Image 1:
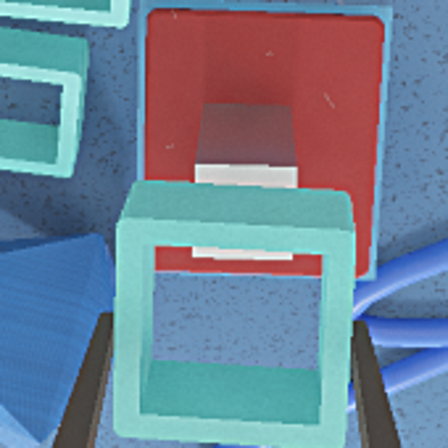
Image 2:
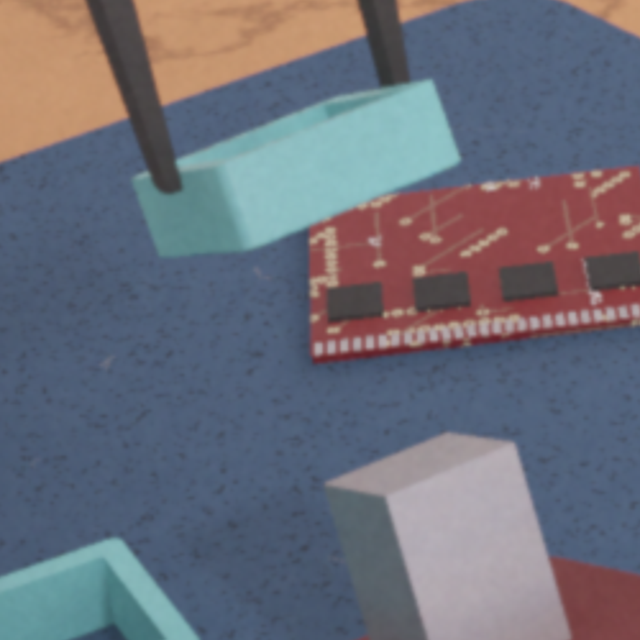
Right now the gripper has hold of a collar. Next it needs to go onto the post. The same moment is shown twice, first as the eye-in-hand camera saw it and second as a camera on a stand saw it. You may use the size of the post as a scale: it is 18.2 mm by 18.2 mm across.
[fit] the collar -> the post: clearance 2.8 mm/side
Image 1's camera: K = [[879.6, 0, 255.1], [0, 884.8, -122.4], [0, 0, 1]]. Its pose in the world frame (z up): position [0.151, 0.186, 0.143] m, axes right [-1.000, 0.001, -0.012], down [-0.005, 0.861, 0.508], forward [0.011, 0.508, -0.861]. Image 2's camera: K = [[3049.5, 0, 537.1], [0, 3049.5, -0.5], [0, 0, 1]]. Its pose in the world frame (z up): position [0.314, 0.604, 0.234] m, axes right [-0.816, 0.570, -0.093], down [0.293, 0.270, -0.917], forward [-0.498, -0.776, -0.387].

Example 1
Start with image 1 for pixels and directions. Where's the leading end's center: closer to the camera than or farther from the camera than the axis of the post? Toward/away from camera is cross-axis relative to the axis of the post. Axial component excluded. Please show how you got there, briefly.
Image 1: leading end at (237, 287), post at (244, 212)
Image 2: leading end at (308, 210), post at (417, 463)
Let g be the gap along the axis, d the offset away from image 1's camera, and s the offset to the right in image 1
s ≈ -0.8 mm
In image 1 it looks 9.8 mm out along the axis: 0.51 g + 0.86 d = 9.8
In image 2 it looks 33.9 mm out along the axis: 0.98 g - 0.2 d + 0.09 s = 33.9
Solving: g = 33.0 mm, d = -8.2 mm
Answer: closer
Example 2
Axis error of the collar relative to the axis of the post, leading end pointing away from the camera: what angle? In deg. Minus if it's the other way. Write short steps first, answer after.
If it were straight, the collar would be seen about 35° from end-on
It's seen about 32° from end-on
Its tail end leans 35 - 32 = 3° closer to the camera, so its leading end points farther from the camera
Answer: 3
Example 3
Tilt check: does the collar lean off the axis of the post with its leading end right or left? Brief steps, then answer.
Leading end at (237, 287)
10 mm back along its center line: (232, 332)
If it were straight, that would be at (235, 335)
The difference has a component of 3.2 px left
At about 7.64 px/mm, that's 3.2 / 7.64 = 0.4 mm
Its tail end leans asin(0.4 / 10) = 2° that way, so its leading end points right
Answer: right
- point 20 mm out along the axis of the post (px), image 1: (242, 282)
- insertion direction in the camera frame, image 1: [0.00, -0.18, 0.98]
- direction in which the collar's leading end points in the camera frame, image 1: [0.04, -0.13, 0.99]
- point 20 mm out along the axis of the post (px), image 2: (372, 310)
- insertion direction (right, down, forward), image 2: [0.28, 0.96, 0.09]
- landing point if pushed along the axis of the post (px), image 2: (382, 461)
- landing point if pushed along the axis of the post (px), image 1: (240, 169)
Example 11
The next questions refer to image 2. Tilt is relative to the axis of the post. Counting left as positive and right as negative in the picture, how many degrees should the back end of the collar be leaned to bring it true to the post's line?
-3°
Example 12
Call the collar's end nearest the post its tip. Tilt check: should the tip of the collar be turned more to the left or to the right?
left
